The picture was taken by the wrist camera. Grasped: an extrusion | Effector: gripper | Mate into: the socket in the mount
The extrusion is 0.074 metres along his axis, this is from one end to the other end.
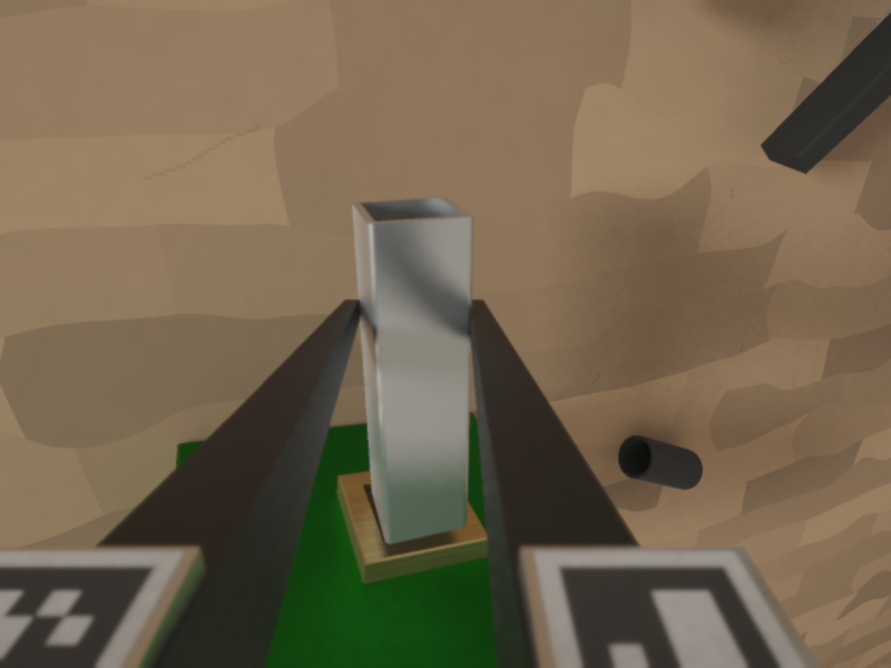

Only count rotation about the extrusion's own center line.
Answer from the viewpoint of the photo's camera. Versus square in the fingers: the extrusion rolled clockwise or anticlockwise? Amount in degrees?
17° anticlockwise

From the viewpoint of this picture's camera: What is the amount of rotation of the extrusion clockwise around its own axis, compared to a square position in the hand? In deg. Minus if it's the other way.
-17
